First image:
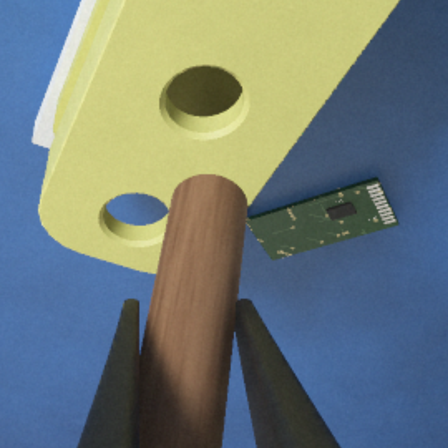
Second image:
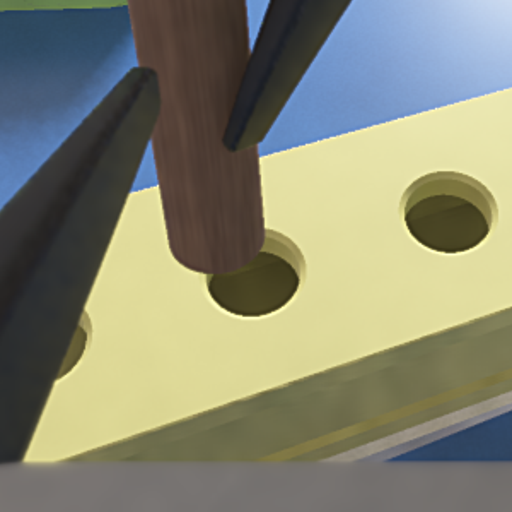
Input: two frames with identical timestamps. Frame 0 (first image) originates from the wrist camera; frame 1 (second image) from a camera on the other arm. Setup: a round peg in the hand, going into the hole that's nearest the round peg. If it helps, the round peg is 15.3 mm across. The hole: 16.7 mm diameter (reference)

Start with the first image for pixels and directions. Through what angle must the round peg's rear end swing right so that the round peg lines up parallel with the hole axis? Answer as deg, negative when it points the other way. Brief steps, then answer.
Leading end at (210, 198)
50 mm back along its center line: (178, 400)
If it were straight, that would be at (211, 413)
The difference has a component of 32.8 px left
At about 6.2 px/mm, that's 32.8 / 6.2 = 5.3 mm
Its rear end leans asin(5.3 / 50) = 6° that way, so its leading end points right
Answer: +6

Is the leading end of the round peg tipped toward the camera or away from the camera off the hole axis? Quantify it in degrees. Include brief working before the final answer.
If it were straight, the round peg would be seen about 44° from end-on
It's seen about 40° from end-on
Its rear end leans 44 - 40 = 4° toward the camera, so its leading end points away from the camera
Answer: Away, 4°

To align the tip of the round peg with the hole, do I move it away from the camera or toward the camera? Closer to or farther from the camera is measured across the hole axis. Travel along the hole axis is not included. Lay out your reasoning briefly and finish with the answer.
The first image: leading end at (210, 198), hole at (204, 104)
The second image: leading end at (218, 244), hole at (253, 272)
Let g be the gap along the axis, d the offset away from the first image's camera, and s the offset to the right in the first image
s ≈ 1.1 mm
In the first image it looks 18.1 mm out along the axis: 0.61 g + 0.79 d = 18.1
In the second image it looks 5.0 mm out along the axis: 0.51 g - 0.55 d - 0.66 s = 5.0
Solving: g = 19.6 mm, d = 7.8 mm
Answer: Toward
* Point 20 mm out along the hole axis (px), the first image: (204, 169)
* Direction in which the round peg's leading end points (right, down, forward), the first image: [0.16, -0.76, 0.63]
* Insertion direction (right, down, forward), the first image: [0.05, -0.81, 0.59]
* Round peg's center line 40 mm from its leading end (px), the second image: (195, 60)
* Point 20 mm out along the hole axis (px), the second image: (248, 209)
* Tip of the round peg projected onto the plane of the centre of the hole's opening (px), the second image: (224, 304)
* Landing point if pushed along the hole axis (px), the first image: (209, 133)
